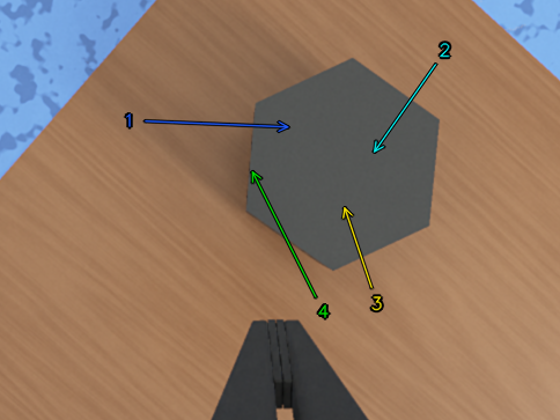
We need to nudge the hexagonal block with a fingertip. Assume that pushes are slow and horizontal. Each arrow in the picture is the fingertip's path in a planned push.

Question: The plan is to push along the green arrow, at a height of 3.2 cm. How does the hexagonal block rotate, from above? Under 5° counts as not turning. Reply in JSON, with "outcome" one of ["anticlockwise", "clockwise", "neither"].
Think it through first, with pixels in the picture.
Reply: The push goes from (315, 297) to (252, 172).
In the picture, it goes mostly up.
The center of mass is at (334, 169). Projected to the push's height, it's at (339, 166).
The push's line passes left of the center of mass.
Pushing up, left of the center of mass, turns it clockwise.
Answer: {"outcome": "clockwise"}
